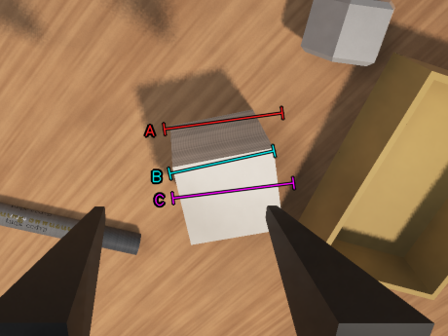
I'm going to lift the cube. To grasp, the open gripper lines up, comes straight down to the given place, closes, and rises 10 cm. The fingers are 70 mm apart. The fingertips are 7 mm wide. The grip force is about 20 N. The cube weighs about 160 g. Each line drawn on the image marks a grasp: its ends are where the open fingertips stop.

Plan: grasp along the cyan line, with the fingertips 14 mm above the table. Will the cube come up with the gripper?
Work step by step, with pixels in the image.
Open fingertips: (169, 173) and (273, 150)
Way in: clear.
The fingers overlap it by 41 mm from their tips.
Width at the pads: 55 mm
Once gripped, the pads press on it head-on.
Weight: about 160 g
Center of mass: (223, 174), 1 mm horizontally from the middle of where it's gripped
The pads can hold that.
Answer: Yes.
